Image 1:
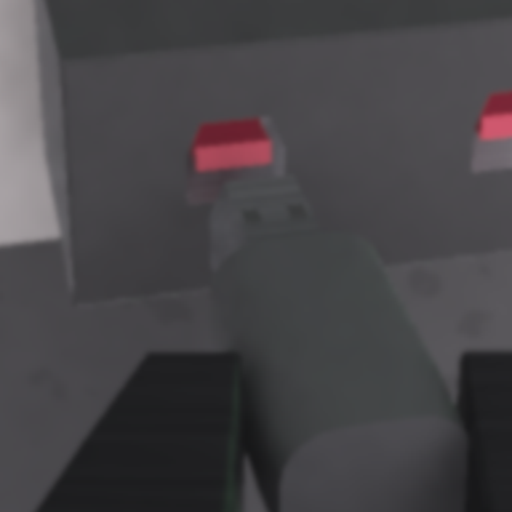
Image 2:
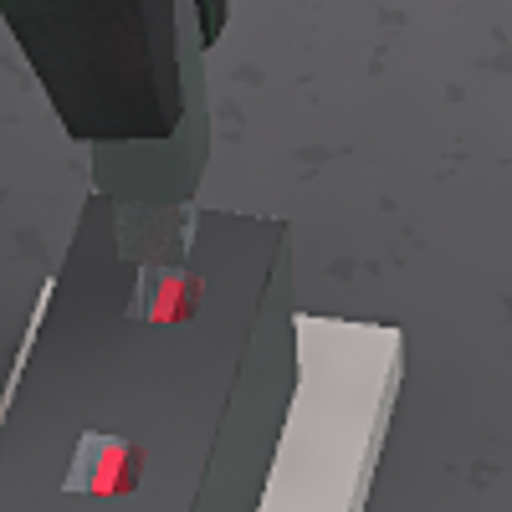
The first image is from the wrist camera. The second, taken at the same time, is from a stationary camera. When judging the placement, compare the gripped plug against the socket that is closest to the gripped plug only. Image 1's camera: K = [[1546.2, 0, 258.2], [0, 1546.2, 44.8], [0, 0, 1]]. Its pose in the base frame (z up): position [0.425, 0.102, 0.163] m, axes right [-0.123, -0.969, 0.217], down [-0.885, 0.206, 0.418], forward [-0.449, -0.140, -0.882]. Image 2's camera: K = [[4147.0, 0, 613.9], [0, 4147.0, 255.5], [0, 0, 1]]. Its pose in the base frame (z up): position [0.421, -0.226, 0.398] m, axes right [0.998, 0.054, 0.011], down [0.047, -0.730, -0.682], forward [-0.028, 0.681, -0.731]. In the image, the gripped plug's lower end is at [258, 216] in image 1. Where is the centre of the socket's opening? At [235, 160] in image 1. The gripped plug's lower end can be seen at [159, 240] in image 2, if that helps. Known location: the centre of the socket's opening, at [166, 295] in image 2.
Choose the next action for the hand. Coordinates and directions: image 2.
It's lined up and straight, so guide it straight in.
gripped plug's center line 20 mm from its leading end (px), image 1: [321, 366]
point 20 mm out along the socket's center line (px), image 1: [290, 291]
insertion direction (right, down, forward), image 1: [-0.22, -0.42, 0.88]
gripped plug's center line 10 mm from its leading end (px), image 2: [153, 178]
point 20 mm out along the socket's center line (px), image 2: [154, 172]
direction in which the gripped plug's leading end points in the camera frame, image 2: [-0.01, 0.68, 0.73]
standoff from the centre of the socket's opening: 9.0 mm
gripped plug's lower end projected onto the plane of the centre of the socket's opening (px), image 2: [165, 295]
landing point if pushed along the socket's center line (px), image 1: [235, 161]

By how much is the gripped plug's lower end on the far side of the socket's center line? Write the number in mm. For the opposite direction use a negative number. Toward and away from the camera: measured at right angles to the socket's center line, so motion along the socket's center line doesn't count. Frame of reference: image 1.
0.1
